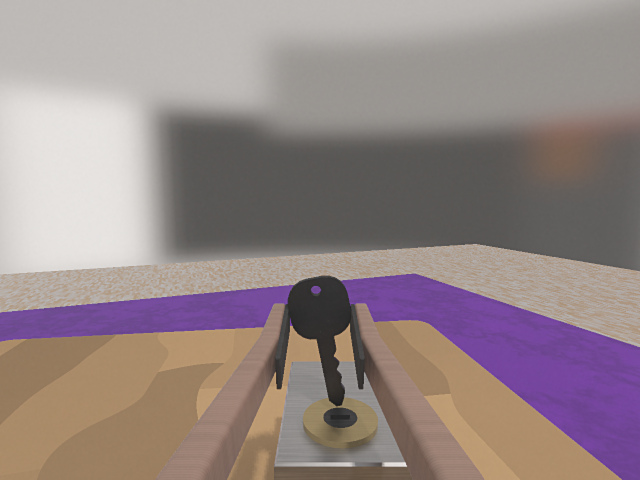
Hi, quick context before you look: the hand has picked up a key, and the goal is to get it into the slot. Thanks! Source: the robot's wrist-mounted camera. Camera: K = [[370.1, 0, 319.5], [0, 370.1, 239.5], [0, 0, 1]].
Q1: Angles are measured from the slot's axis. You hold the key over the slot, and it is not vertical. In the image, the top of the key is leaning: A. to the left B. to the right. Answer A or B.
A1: A
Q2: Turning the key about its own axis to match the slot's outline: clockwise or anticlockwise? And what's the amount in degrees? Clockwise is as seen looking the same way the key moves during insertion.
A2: 0°
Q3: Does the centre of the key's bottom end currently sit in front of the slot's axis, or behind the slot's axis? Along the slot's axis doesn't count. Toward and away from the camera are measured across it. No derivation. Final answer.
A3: behind
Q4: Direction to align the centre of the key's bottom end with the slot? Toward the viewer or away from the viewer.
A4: toward
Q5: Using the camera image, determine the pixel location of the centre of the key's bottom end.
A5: [339, 404]
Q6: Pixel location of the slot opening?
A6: [340, 417]
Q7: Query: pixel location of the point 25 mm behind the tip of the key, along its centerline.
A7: [327, 345]
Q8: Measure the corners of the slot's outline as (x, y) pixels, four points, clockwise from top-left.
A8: [330, 414], [349, 414], [350, 419], [330, 419]
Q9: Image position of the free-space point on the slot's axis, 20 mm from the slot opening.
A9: [340, 368]
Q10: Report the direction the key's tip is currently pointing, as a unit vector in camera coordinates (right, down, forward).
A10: [0.19, 0.98, 0.09]
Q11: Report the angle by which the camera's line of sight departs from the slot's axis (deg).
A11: 57
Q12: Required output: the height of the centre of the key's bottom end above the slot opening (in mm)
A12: 1.4
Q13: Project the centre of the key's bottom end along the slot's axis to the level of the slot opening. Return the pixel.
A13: [339, 407]
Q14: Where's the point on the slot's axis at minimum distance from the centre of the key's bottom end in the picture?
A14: [340, 413]
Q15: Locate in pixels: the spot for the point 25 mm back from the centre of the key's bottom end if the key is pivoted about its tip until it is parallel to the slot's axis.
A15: [339, 345]
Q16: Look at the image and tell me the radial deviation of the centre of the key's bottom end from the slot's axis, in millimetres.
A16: 6.7
